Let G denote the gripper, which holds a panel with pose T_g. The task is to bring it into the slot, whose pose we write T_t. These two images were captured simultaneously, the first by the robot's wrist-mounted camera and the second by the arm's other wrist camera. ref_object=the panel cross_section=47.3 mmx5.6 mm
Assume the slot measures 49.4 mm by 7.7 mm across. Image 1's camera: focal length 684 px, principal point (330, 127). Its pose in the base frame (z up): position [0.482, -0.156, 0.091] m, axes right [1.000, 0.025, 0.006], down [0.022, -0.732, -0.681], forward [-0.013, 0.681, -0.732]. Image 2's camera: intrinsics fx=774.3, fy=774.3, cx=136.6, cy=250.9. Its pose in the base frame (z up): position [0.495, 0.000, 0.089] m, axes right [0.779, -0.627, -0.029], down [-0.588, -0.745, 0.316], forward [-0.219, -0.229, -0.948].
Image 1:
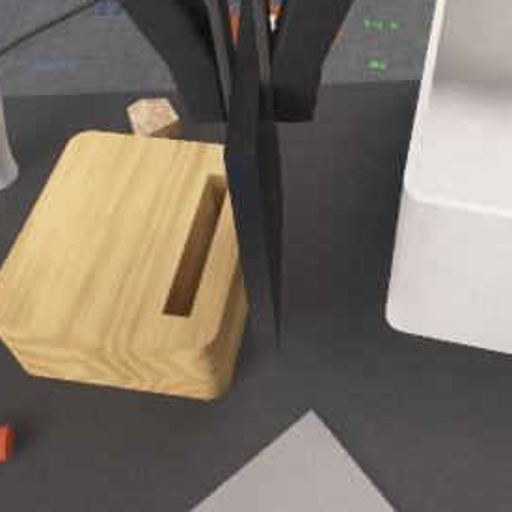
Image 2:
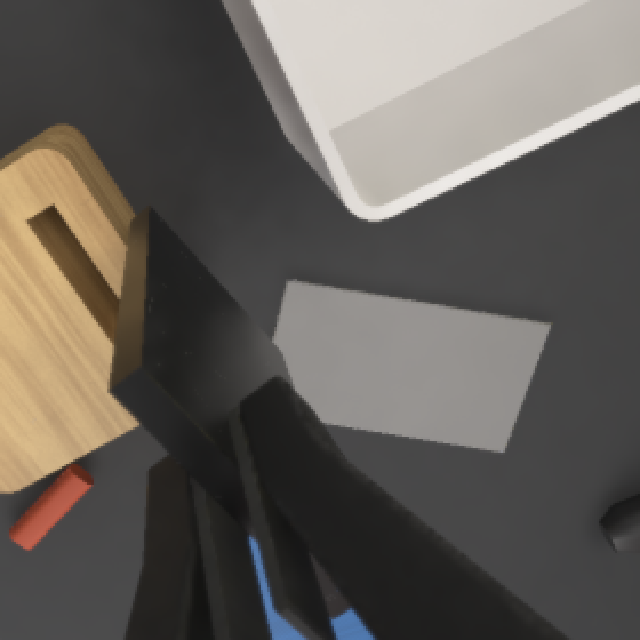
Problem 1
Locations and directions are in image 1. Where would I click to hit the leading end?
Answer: (270, 273)
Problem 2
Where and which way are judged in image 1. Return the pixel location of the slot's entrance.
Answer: (199, 239)
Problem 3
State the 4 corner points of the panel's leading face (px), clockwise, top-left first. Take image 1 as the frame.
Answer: (264, 204), (283, 204), (278, 355), (256, 355)
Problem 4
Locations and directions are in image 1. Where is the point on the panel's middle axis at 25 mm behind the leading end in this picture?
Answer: (265, 221)
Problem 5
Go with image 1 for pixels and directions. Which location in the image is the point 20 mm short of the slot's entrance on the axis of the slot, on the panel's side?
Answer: (190, 198)
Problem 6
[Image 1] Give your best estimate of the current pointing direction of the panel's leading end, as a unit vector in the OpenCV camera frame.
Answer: [-0.01, 0.68, 0.73]
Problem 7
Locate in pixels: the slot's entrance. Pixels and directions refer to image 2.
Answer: (99, 298)
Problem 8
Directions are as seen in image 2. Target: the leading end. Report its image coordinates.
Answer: (208, 287)
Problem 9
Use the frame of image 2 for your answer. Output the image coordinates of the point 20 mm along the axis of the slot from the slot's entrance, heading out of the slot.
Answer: (92, 333)
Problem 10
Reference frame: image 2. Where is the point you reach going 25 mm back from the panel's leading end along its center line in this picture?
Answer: (215, 333)
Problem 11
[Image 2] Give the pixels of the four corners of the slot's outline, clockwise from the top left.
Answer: (25, 221), (53, 203), (168, 371), (141, 386)
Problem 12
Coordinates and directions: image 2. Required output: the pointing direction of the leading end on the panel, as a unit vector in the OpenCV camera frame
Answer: [0.03, -0.32, 0.95]
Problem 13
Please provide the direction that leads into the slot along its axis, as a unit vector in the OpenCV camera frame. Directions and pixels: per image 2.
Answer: [0.03, -0.32, 0.95]
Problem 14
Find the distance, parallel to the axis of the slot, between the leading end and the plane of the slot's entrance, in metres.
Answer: 0.0031 m
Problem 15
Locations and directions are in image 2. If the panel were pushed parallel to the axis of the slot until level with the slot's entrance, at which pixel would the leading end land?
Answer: (207, 283)
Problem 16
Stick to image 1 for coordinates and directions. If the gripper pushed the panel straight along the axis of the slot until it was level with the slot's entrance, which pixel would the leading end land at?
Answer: (271, 279)
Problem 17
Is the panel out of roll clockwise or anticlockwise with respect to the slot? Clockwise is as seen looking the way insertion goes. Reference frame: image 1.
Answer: anticlockwise
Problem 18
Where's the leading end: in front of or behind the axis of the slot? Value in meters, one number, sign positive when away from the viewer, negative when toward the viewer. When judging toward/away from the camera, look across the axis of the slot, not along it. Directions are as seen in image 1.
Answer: -0.0181
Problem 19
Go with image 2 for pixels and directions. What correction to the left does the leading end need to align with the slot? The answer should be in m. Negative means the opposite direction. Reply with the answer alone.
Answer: 0.0252
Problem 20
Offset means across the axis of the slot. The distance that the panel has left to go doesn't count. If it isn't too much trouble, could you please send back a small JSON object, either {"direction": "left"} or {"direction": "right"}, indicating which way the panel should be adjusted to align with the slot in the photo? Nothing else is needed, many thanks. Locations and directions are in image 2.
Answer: {"direction": "left"}
